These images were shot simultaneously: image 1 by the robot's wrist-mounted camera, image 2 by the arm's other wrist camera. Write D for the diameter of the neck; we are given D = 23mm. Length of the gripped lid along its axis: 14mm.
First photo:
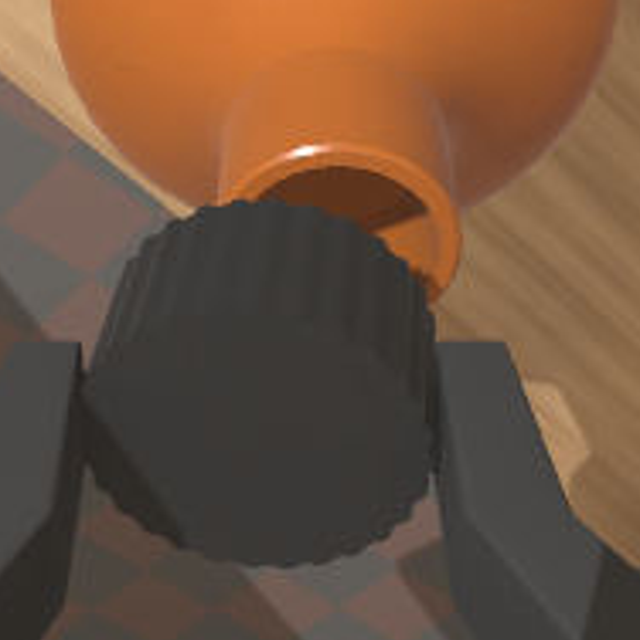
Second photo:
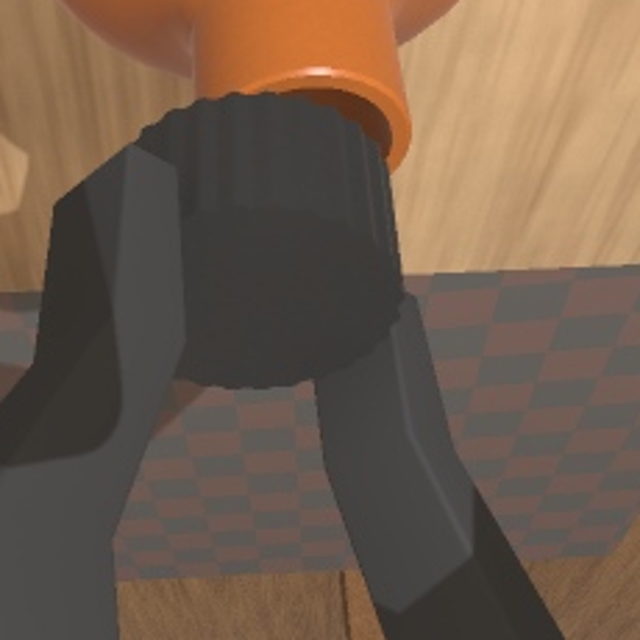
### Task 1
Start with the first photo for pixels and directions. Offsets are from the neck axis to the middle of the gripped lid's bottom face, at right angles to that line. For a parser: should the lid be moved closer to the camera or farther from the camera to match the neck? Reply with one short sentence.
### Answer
It should be moved closer to the camera.
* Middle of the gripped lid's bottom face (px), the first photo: (272, 330)
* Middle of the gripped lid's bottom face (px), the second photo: (247, 199)
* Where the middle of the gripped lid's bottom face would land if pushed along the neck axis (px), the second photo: (243, 144)
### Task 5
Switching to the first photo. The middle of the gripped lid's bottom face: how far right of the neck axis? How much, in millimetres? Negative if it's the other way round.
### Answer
-5.7
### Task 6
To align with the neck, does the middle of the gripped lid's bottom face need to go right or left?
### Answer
Right
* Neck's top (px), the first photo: (337, 249)
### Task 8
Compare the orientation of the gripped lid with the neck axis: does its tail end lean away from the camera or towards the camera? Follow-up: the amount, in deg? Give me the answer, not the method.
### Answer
Towards, 1°
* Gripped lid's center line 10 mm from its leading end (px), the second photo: (249, 274)
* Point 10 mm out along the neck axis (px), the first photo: (338, 322)
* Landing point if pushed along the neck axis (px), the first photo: (274, 276)
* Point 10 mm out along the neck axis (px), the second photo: (311, 225)
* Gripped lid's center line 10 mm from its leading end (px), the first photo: (258, 410)
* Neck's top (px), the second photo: (302, 151)
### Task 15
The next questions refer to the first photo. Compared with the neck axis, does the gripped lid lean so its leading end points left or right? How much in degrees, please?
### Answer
Right, 5°
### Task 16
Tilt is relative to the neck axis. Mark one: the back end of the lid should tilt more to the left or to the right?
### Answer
right
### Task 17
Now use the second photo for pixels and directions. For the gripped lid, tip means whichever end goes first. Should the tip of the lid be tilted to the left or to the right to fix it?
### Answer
The tip should be tilted to the left.
